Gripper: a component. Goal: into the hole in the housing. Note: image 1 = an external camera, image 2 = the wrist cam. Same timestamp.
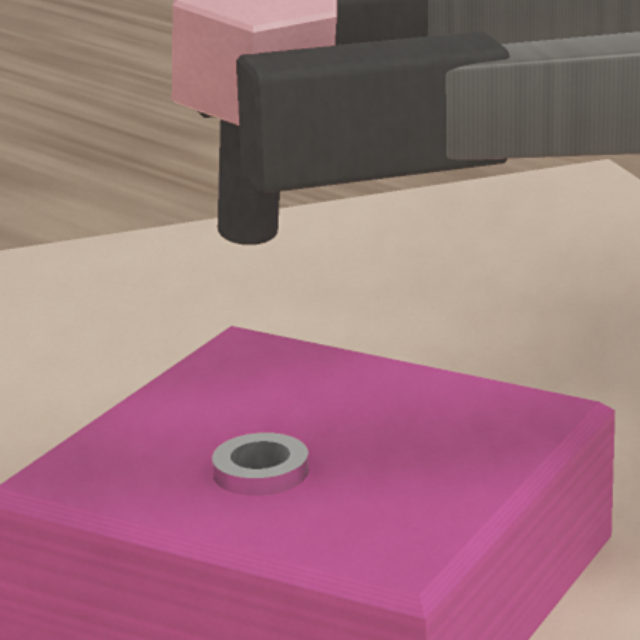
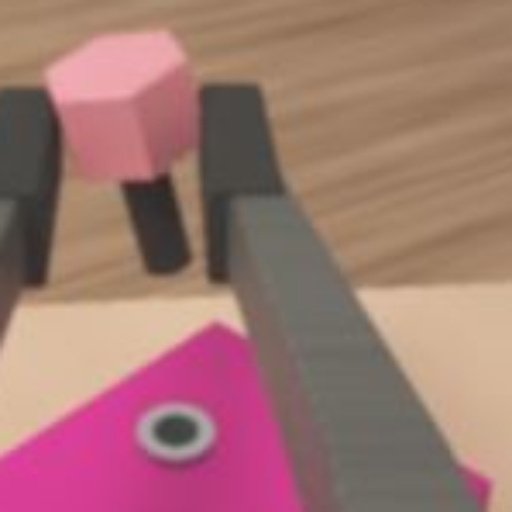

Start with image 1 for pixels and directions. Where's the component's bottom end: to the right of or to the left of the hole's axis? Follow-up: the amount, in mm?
left, 0.1 mm
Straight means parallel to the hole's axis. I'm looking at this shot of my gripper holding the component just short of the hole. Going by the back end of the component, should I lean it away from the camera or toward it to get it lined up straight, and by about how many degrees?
Away from the camera, 12°
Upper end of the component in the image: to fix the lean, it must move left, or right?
left
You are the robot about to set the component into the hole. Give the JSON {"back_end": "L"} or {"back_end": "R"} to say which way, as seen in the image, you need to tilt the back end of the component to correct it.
{"back_end": "L"}
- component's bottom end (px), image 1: [247, 228]
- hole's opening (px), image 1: [260, 454]
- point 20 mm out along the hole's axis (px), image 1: [252, 315]
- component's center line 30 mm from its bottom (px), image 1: [256, 10]
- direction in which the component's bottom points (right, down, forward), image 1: [-0.12, 0.83, 0.55]
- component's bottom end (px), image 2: [168, 261]
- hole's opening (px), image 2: [175, 430]
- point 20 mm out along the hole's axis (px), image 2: [175, 329]
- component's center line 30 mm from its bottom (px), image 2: [118, 82]
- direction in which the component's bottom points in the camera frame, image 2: [0.23, 0.85, 0.47]
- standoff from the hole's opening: 32.2 mm
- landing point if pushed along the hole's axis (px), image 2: [169, 429]
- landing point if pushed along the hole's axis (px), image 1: [259, 458]
